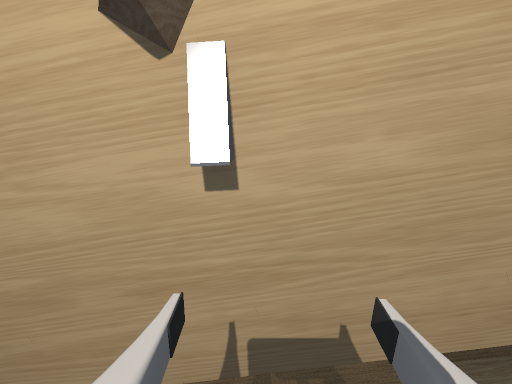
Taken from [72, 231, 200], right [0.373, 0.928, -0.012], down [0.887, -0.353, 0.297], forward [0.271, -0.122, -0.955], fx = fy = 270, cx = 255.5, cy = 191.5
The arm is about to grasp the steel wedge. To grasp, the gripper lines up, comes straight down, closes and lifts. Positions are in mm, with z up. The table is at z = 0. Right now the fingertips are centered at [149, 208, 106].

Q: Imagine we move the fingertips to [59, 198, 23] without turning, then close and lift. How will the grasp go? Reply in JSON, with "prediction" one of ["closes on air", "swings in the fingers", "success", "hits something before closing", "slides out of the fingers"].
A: {"prediction": "closes on air"}
